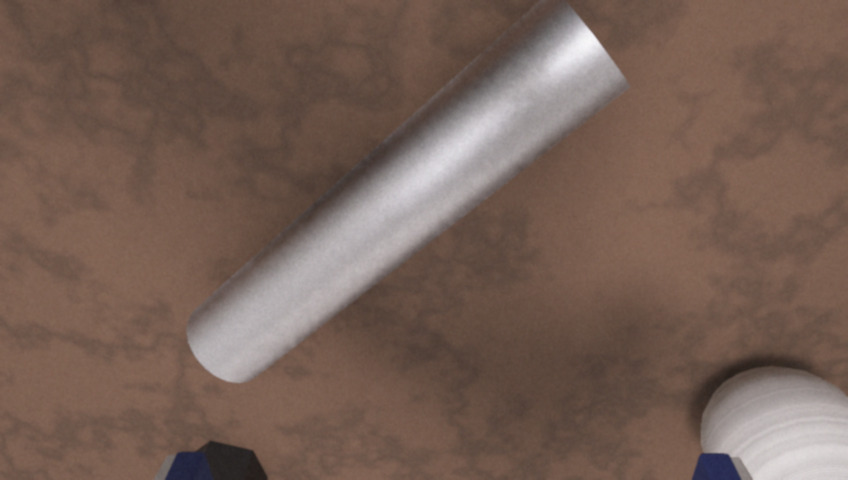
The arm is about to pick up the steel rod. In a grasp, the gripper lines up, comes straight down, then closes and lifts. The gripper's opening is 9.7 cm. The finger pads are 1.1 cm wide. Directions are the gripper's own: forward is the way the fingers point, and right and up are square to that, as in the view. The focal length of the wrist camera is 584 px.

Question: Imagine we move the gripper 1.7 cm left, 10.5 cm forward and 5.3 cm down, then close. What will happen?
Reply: A finger hits the steel rod on the way in.

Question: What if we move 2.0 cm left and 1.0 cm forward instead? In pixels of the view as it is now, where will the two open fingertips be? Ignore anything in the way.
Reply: [138, 432] and [578, 433]

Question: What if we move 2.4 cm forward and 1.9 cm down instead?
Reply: [259, 440] and [641, 441]
